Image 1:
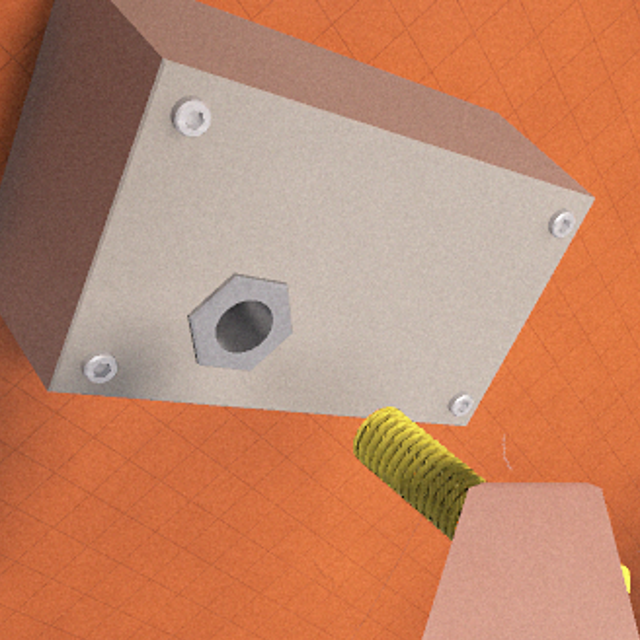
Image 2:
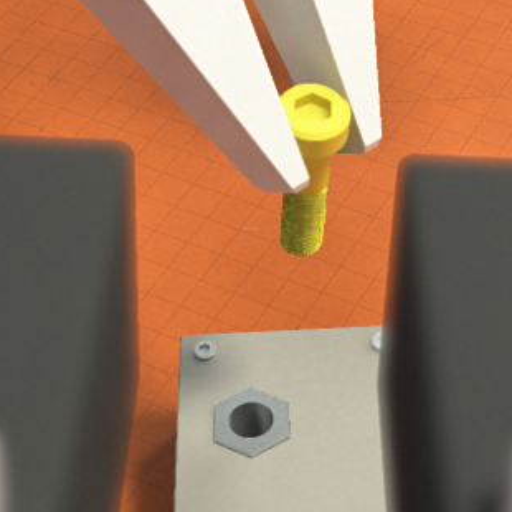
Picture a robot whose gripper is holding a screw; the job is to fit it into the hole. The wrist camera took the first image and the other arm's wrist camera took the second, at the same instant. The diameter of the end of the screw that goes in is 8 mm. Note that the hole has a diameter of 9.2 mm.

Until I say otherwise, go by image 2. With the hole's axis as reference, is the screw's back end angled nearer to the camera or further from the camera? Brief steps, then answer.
Tip at (300, 240)
30 mm back along its center line: (310, 134)
If it were straight, that would be at (293, 117)
The difference has a component of 16.1 px nearer to the camera
At about 3.95 px/mm, that's 16.1 / 3.95 = 4.1 mm
Its back end leans asin(4.1 / 30) = 8° that way, so its tip points further from the camera
So: Nearer
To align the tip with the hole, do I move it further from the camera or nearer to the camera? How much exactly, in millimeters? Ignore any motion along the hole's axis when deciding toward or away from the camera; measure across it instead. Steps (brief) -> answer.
Image 2: tip at (300, 240), hole at (251, 419)
Image 1: tip at (377, 433), hole at (244, 327)
Let g be the gap along the axis, d the offset away from image 2's camera, and s the offset to the right in image 2
s ≈ 12.7 mm
In image 2 it looks 31.9 mm out along the axis: 0.61 g + 0.79 d - 0.03 s = 31.9
In image 1 it looks 18.7 mm out along the axis: 0.69 g - 0.56 d - 0.46 s = 18.7
Solving: g = 42.3 mm, d = 8.2 mm
So: Nearer, 8.2 mm
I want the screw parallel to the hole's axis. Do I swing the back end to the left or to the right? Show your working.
Tip at (300, 240)
30 mm back along its center line: (310, 134)
If it were straight, that would be at (293, 117)
The difference has a component of 15.8 px to the right
At about 5.9 px/mm, that's 15.8 / 5.9 = 2.7 mm
Its back end leans asin(2.7 / 30) = 5° that way, so its tip points to the left
So: Left
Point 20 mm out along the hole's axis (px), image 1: (308, 408)
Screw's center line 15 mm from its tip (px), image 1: (460, 503)
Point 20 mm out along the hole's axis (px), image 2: (243, 357)
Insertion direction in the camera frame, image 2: [0.00, 0.64, 0.77]
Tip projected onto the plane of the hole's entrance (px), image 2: (309, 383)
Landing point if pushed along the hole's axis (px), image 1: (222, 243)
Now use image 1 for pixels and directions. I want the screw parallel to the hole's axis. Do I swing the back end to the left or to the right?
Left
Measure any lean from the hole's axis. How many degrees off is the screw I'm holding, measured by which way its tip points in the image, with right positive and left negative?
-9°
